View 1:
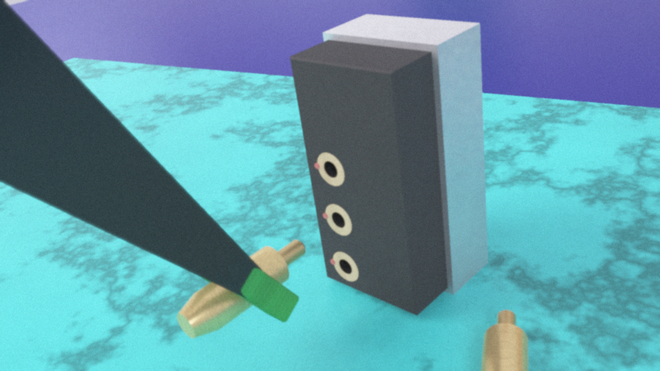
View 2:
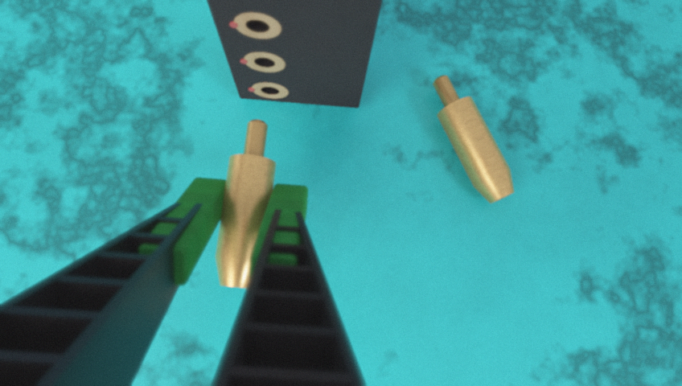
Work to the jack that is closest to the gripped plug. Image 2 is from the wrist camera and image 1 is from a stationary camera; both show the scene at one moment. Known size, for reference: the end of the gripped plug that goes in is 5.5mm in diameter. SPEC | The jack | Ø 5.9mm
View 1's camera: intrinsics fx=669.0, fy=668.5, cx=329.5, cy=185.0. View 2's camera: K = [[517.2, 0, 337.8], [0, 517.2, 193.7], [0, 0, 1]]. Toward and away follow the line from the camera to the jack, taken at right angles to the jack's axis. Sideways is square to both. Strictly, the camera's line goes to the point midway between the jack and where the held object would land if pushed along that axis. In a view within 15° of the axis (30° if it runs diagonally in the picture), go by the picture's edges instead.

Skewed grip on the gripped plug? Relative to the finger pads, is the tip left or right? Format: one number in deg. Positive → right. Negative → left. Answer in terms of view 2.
1.5
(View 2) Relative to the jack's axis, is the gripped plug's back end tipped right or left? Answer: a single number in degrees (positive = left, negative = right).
1.3
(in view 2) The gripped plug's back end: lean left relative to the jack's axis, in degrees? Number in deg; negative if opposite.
1.3
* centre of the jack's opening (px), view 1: [338, 219]
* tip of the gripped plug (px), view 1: [301, 245]
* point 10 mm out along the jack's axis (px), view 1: [317, 234]
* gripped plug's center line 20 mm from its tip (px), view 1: [252, 279]
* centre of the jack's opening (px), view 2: [264, 62]
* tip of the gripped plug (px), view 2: [258, 121]
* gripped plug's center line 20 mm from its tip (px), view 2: [248, 193]
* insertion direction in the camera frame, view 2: [0.07, -0.97, 0.23]
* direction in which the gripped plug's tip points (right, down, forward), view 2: [0.09, -0.97, 0.20]
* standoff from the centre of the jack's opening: 17.6 mm
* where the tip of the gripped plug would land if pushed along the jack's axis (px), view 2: [264, 62]
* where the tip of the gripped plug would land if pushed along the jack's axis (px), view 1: [338, 220]
